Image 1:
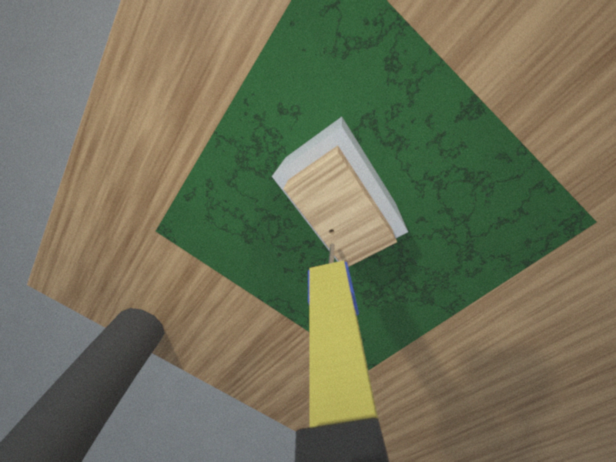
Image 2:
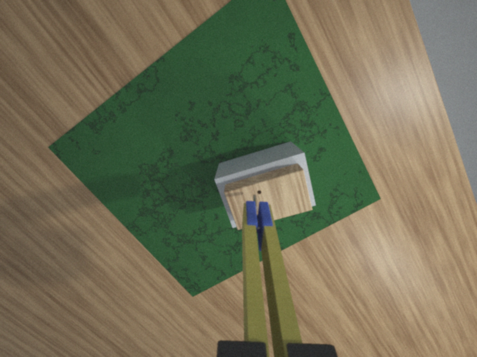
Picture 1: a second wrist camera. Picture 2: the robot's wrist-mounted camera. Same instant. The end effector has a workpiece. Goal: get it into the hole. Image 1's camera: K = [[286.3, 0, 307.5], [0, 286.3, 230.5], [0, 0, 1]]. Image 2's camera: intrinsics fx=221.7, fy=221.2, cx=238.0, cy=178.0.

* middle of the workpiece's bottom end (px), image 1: (332, 245)
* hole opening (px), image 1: (331, 231)
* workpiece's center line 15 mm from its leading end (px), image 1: (331, 257)
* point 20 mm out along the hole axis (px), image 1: (330, 246)
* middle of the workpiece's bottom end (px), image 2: (254, 195)
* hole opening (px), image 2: (259, 192)
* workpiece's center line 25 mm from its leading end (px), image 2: (255, 208)
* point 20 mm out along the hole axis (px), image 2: (261, 201)
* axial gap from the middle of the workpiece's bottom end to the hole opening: 10 mm
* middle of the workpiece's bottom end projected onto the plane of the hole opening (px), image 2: (253, 191)
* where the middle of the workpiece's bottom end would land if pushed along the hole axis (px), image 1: (332, 238)
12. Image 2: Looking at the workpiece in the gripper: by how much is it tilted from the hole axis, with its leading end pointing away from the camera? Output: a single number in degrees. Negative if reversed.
1.4
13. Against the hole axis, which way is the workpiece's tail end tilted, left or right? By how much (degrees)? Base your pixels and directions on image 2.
1.6 degrees left
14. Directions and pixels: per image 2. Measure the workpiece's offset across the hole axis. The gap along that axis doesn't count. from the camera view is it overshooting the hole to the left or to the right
to the left
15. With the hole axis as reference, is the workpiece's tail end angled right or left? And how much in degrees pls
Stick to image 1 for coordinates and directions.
0.4 degrees left
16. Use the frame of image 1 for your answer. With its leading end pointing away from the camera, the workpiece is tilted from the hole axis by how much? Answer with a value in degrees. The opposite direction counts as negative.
-2.1
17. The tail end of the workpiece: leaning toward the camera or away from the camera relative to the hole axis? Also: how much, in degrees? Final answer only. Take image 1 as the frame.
2.1 degrees away
